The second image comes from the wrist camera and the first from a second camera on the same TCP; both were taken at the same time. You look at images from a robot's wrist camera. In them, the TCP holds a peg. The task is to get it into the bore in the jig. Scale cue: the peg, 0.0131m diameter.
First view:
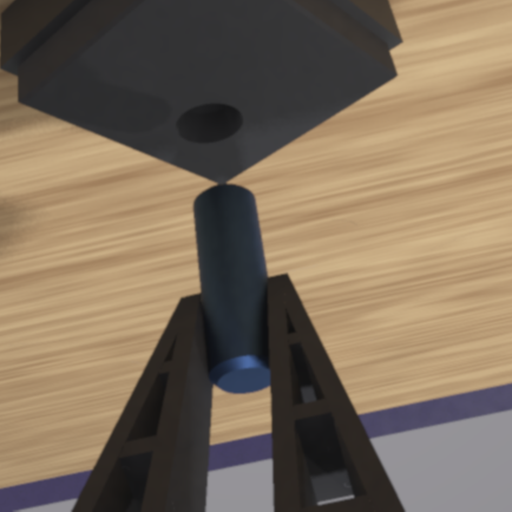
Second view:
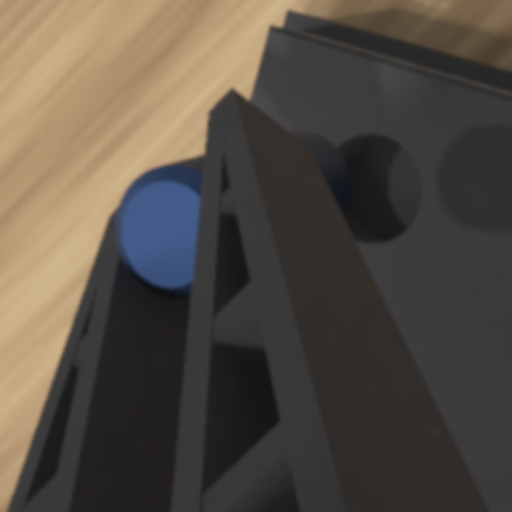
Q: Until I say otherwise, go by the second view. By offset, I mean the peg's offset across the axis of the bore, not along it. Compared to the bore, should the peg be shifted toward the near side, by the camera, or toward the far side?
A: Toward the near side, 1 mm.

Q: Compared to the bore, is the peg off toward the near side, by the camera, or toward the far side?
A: Toward the far side, 1 mm.

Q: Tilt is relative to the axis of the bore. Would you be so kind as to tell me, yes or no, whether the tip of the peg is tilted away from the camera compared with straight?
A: Yes

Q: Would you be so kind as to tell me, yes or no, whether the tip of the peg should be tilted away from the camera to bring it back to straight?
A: No

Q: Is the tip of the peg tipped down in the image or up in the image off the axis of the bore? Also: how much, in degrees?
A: 6.7° up

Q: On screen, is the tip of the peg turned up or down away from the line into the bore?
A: up

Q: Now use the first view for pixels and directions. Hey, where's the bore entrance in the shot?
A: (209, 124)

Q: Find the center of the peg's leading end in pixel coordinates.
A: (223, 198)

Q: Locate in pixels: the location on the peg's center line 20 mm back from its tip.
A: (234, 281)

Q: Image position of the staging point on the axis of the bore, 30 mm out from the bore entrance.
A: (229, 246)

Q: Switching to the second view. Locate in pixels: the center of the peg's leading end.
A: (305, 182)

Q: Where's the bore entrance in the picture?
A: (370, 188)

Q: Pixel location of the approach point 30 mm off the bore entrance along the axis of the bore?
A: (270, 191)

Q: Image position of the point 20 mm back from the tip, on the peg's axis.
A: (245, 204)

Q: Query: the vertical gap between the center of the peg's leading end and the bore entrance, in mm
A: 18

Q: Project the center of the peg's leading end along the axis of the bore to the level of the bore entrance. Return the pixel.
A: (362, 180)

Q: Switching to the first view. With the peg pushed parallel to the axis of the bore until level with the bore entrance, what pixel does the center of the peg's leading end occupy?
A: (212, 127)
